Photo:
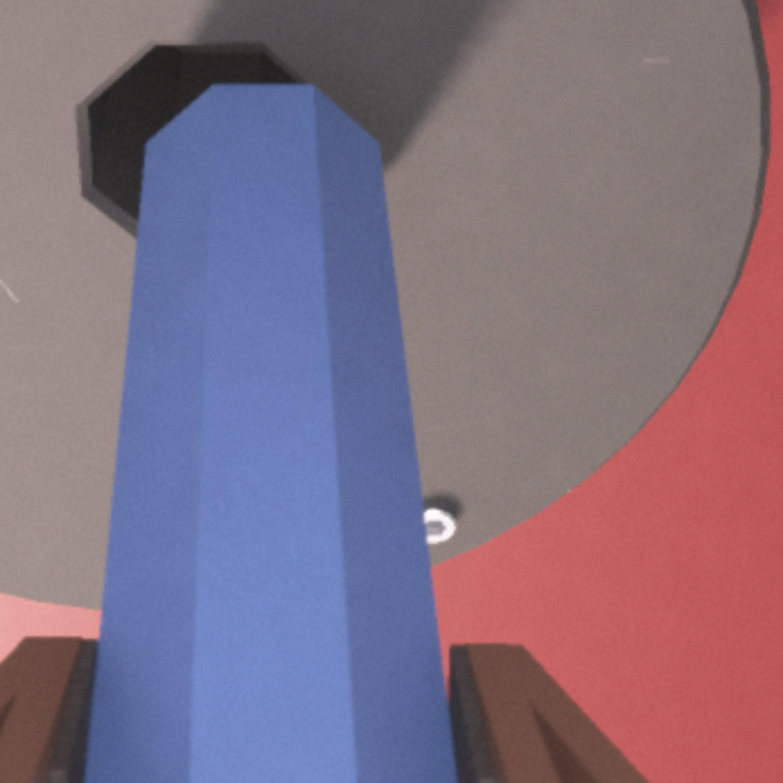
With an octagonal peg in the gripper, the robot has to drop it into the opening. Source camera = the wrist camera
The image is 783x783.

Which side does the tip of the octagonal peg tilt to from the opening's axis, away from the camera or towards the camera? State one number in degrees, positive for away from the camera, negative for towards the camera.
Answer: 0
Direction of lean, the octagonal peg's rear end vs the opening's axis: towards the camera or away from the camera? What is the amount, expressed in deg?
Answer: 0 deg
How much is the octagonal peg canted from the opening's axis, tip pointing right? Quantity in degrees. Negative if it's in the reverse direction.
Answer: -1
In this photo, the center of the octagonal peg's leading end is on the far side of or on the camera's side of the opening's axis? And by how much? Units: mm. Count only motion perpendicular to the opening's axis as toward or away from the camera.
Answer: 0 mm
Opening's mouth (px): [207, 154]
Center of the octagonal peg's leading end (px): [262, 182]
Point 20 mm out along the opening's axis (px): [197, 293]
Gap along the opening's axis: 4 mm
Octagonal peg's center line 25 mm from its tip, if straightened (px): [259, 371]
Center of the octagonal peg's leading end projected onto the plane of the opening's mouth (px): [263, 159]
